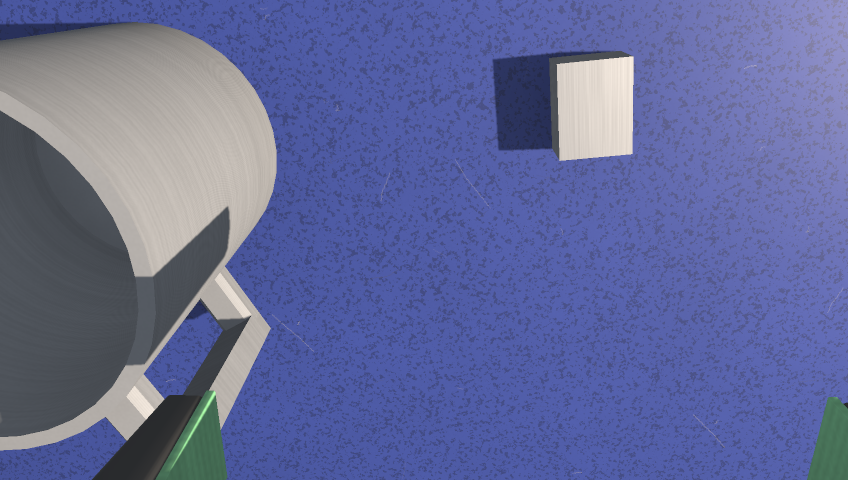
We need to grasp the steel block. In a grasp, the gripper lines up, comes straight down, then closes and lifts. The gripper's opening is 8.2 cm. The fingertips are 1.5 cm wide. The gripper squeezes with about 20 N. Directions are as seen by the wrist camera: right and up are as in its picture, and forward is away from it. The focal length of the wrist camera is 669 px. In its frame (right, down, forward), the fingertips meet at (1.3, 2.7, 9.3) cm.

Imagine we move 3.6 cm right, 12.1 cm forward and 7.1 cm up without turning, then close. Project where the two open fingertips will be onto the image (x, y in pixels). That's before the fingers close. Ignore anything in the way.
(449, 104) and (706, 103)

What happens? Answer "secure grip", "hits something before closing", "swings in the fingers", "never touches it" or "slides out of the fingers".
secure grip
